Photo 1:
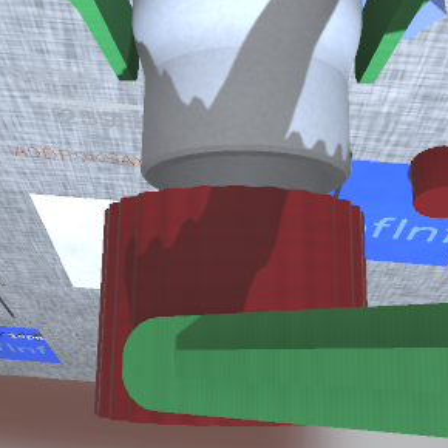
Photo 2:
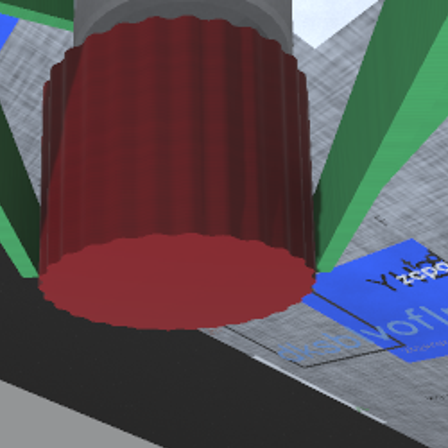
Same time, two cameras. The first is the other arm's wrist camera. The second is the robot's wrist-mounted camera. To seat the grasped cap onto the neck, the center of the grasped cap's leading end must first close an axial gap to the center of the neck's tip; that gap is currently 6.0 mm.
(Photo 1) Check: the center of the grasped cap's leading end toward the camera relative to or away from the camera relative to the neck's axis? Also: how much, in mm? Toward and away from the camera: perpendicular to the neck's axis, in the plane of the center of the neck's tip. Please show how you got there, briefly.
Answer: Photo 1: leading end at (234, 217), neck at (245, 181)
Photo 2: leading end at (174, 107), neck at (182, 65)
Let g be the gap along the axis, d the offset away from photo 1's camera, and s the offset to the right in photo 1
s ≈ -1.6 mm
In photo 1 it looks 5.6 mm out along the axis: 0.97 g + 0.26 d = 5.6
In photo 2 it looks -1.3 mm across the axis (right is positive): 0.86 d + 0.51 s = -1.3
Solving: g = 5.9 mm, d = -0.6 mm
Answer: Toward, 0.6 mm
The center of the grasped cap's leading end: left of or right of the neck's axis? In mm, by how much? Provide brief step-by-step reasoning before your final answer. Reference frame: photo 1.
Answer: Leading end at (234, 217), neck at (245, 181)
Gap along the axis ≈ 6.0 mm
Pushed straight on, it lands at (235, 179)
Its miss has a component of 10.4 px left
Scale that way ≈ 6.47 px/mm
Offset = 10.4 / 6.47 = 1.6 mm
Answer: Left, 1.6 mm
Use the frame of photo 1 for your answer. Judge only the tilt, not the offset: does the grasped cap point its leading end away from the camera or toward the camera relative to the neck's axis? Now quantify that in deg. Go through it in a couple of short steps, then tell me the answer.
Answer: If it were straight, the grasped cap would be seen about 78° from end-on
It's seen about 78° from end-on
Its rear end leans 78 - 78 = 0°
Answer: 0 degrees
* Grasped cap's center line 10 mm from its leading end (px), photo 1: (234, 283)
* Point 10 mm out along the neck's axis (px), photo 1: (244, 244)
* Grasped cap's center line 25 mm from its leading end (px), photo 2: (176, 267)
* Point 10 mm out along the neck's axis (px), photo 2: (183, 127)
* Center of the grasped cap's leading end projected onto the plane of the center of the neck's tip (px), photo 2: (174, 70)
